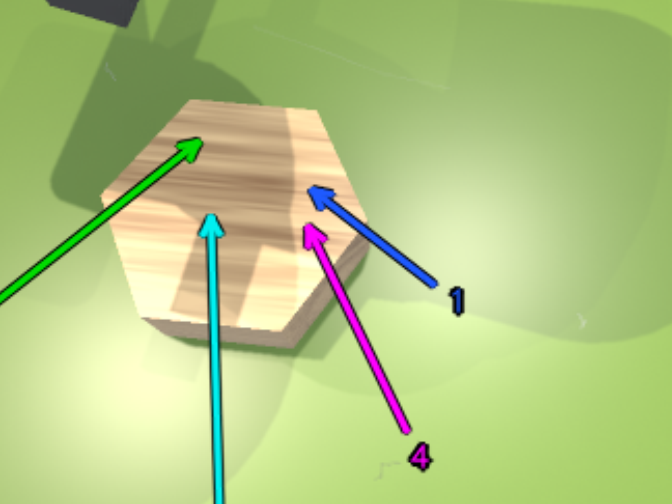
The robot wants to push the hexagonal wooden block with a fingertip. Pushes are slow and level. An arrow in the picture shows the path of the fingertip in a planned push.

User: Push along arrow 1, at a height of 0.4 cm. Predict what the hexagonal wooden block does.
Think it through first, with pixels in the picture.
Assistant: The push goes from (433, 284) to (313, 190).
In the picture, it goes mostly left.
The center of mass is at (241, 222). Projected to the push's height, it's at (244, 229).
The push's line passes above the center of mass.
Pushing left, above the center of mass, turns it counterclockwise.
Answer: It slides, and turns counterclockwise by about 30° (seen from above).
